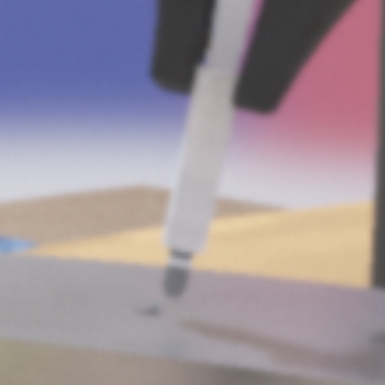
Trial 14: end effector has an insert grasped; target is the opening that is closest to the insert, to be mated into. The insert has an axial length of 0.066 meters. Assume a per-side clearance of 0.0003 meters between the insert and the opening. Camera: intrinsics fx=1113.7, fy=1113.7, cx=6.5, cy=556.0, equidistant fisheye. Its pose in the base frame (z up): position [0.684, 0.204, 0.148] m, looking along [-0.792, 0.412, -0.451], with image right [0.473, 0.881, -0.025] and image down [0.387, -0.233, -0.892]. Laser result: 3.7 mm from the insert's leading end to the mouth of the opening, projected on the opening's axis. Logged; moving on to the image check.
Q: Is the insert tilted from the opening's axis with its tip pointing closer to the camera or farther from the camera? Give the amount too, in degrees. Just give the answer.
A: farther, 2.0°
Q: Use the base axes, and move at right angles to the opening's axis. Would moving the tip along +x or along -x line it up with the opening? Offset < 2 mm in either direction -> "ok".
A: -x
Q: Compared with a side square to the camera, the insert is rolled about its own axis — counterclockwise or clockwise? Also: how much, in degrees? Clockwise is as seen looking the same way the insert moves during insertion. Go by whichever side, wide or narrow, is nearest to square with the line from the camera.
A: Hard to tell from this view: somewhere between 5.0° counterclockwise and 72.0° counterclockwise. A closer look or another angle would help.
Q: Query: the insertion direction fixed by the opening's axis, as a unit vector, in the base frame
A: [0.00, 0.00, -1.00]
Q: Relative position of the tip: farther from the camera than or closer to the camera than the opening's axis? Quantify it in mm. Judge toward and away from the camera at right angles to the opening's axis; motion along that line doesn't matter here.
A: Hard to tell from this view: probably between 7 mm closer and 3 mm farther. I'd look again from closer, or from another side.
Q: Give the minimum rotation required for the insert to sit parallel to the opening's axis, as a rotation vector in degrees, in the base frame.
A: [8, -8, 0]
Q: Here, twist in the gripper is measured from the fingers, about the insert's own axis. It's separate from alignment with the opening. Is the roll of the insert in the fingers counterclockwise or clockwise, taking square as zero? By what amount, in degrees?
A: Hard to tell from this view: probably between 19.0° counterclockwise and 86.0° counterclockwise. A closer look or another angle would help.
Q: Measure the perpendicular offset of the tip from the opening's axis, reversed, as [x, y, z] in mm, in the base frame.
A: [-5.7, -0.6, 0.0]
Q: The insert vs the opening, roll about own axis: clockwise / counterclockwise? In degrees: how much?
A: Hard to tell from this view: somewhere between 20.0° counterclockwise and 87.0° counterclockwise. A closer look or another angle would help.
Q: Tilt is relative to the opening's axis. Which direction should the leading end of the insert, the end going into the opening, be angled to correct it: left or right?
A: right
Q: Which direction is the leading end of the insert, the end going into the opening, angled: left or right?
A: left
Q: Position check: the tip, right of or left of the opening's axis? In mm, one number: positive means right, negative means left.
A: 4
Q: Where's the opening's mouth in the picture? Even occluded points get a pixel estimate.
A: (148, 311)
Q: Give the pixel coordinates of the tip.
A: (172, 296)
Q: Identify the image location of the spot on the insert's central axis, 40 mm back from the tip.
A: (224, 52)
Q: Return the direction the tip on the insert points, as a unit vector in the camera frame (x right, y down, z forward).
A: [-0.16, 0.85, 0.50]
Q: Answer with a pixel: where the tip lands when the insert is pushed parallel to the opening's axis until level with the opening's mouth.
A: (171, 319)
